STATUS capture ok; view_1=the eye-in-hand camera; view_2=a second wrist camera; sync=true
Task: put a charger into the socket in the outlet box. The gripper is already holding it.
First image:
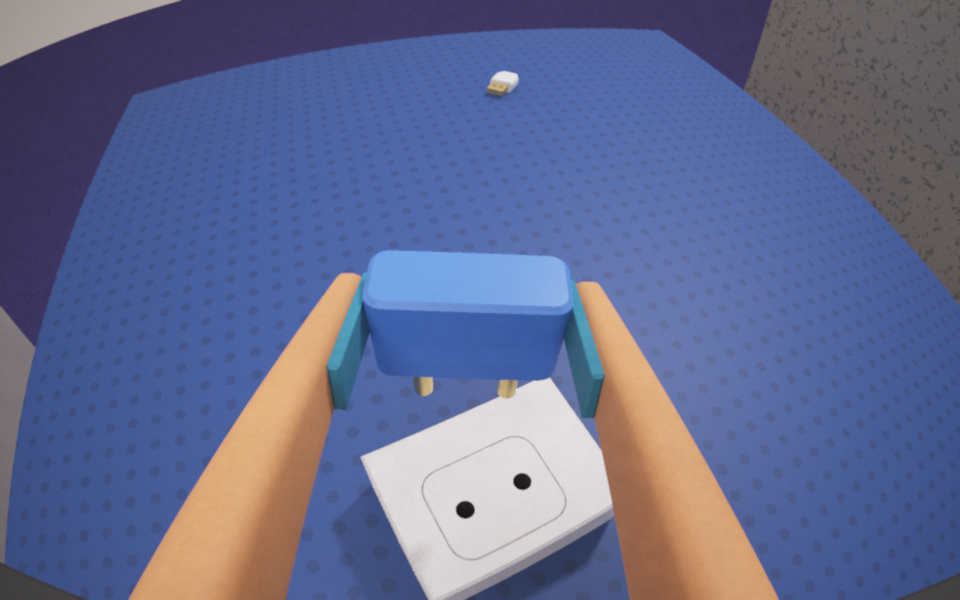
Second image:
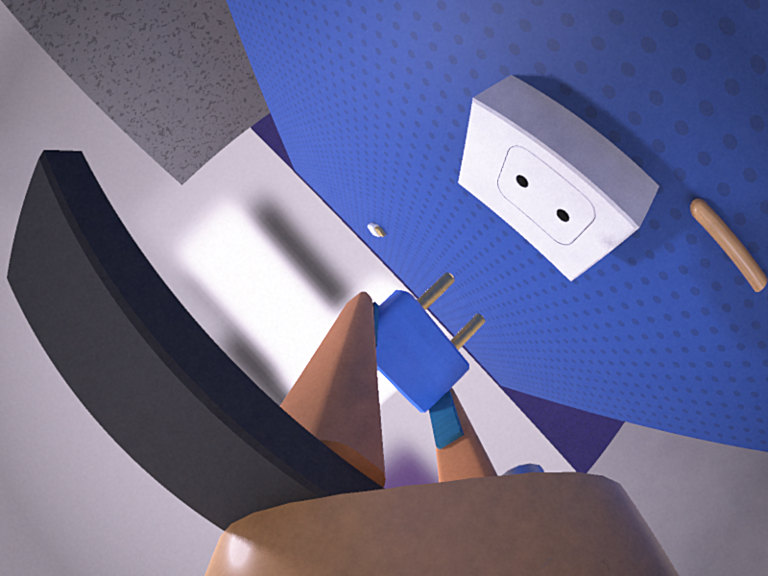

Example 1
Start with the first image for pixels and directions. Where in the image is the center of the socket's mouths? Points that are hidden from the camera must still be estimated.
(494, 495)

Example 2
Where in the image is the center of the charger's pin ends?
(464, 390)

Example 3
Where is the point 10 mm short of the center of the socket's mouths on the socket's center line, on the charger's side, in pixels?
(496, 484)

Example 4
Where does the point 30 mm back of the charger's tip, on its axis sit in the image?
(467, 307)

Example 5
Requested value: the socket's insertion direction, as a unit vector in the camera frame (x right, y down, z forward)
[-0.04, 0.65, 0.76]

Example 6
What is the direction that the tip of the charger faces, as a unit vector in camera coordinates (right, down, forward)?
[-0.04, 0.65, 0.76]

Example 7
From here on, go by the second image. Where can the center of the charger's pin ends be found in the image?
(466, 297)

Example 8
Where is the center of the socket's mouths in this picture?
(542, 198)

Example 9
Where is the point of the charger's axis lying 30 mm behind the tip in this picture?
(403, 359)

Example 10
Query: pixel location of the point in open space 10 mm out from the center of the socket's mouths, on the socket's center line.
(527, 213)

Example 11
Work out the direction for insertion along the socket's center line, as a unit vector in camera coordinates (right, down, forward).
[0.73, -0.67, 0.14]

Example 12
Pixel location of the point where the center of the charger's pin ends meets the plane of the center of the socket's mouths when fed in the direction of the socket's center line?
(536, 222)

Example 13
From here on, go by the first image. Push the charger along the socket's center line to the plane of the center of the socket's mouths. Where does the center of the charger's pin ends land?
(462, 461)

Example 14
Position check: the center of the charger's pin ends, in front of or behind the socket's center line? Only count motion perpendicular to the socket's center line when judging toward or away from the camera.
behind

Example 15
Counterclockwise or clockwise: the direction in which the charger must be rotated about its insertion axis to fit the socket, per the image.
counterclockwise

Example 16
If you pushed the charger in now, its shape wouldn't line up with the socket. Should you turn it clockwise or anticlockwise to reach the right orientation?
Turn it anticlockwise.

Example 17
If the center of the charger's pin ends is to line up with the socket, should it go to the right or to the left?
right

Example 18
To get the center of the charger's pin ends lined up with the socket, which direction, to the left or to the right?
right

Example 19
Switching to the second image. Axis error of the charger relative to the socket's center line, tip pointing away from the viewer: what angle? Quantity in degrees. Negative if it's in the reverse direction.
0
